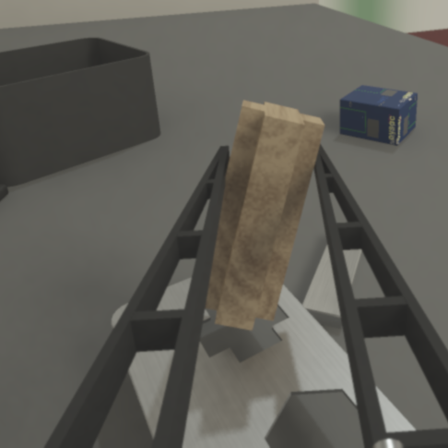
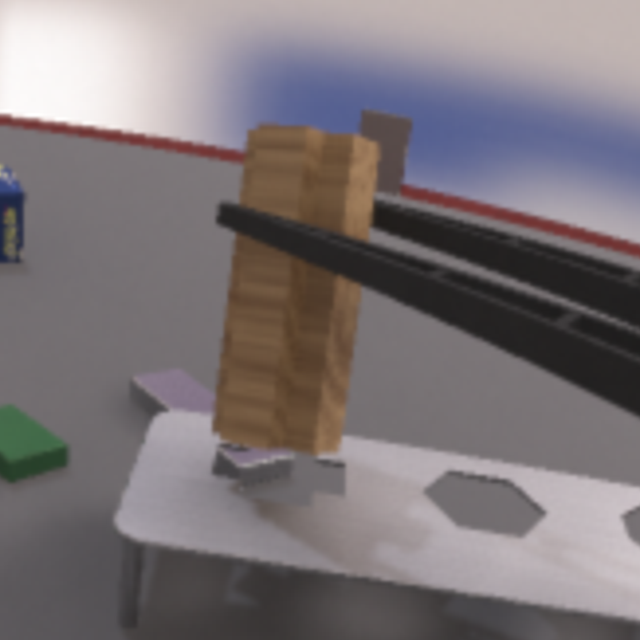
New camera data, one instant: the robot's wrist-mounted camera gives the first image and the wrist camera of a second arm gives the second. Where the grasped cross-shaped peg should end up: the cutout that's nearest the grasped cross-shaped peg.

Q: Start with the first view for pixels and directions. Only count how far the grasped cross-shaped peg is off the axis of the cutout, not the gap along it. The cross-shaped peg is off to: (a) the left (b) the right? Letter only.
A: a

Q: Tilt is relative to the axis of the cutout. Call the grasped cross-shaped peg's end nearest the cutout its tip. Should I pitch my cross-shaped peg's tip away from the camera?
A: Yes.

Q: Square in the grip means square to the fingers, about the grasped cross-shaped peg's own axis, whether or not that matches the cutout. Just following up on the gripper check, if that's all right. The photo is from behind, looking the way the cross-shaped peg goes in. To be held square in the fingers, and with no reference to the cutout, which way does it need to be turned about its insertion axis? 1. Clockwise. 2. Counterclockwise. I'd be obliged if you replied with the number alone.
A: 1

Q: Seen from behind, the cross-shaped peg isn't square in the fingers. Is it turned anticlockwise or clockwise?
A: anticlockwise

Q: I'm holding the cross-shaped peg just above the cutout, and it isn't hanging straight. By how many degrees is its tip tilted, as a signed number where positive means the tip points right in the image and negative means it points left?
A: -17°

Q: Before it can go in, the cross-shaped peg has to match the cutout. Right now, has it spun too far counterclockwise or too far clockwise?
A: clockwise

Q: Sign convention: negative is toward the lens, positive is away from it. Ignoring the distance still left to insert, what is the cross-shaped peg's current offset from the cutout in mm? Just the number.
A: 2.1
